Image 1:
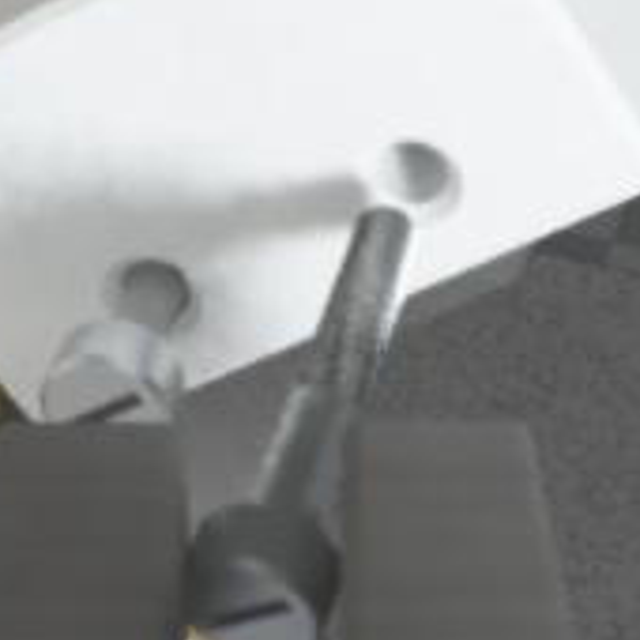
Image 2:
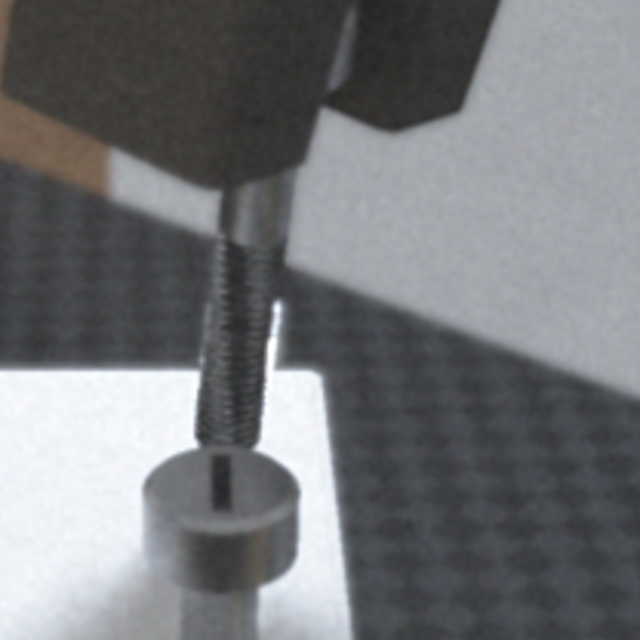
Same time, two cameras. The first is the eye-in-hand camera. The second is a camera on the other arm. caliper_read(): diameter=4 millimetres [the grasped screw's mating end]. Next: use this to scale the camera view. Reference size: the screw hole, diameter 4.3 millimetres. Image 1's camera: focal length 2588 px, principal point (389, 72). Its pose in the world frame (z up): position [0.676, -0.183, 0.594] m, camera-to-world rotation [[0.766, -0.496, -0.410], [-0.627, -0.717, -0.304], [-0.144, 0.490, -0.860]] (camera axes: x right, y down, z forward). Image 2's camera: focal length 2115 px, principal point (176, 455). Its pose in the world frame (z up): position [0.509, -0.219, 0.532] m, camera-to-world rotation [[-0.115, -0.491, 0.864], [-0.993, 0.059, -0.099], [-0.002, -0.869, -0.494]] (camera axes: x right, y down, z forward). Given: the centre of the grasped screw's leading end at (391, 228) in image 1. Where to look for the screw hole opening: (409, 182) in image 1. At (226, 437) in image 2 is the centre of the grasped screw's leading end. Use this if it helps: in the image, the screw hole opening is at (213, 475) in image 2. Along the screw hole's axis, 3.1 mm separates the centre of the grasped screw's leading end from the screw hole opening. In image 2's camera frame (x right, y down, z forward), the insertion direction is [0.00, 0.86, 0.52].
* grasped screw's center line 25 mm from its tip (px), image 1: (264, 568)

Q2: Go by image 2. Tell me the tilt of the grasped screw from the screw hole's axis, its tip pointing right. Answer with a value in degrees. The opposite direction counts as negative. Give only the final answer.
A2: -5
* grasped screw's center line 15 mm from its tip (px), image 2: (254, 215)
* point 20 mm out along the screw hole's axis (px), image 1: (345, 395)
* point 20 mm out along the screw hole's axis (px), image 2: (216, 151)

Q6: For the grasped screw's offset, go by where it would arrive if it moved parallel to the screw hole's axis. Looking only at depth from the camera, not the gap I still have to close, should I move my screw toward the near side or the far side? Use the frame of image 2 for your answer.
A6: Toward the far side.

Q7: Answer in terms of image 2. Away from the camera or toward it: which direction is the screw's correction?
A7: Away from the camera.
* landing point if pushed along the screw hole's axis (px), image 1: (400, 198)

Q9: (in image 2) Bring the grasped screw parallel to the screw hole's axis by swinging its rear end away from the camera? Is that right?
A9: yes

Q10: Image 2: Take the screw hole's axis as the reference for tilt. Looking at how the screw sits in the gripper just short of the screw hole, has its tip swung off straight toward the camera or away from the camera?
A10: Its tip has swung 9° away from the camera.
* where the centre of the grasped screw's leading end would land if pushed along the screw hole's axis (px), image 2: (225, 484)

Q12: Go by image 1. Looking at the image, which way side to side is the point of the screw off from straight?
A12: Right

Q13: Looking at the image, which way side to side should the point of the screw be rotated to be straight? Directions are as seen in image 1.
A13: Left

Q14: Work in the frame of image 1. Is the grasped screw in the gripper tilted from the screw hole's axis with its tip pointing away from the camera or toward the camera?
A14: toward

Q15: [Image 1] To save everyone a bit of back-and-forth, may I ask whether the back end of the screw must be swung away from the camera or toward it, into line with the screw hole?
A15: Toward
